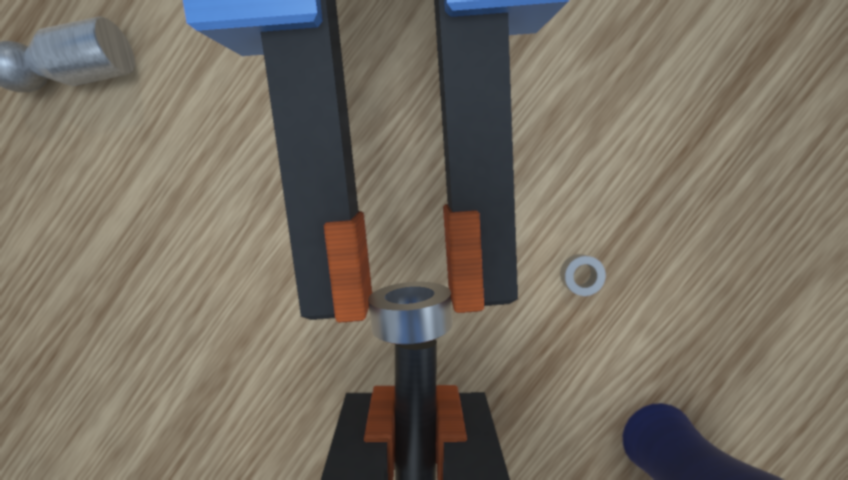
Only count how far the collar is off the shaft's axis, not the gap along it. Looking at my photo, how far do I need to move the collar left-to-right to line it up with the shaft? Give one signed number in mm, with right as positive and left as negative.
+0.8 mm

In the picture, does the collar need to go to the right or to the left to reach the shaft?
It needs to go to the right.

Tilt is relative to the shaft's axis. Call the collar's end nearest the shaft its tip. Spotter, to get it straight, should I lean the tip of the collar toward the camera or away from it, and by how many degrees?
Toward the camera, 6°

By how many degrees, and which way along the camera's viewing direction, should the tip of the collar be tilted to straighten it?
6° toward the camera

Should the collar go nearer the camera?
No

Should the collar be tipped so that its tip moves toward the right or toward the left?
Its tip should move toward the left.

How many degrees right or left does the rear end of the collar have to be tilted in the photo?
5° right.
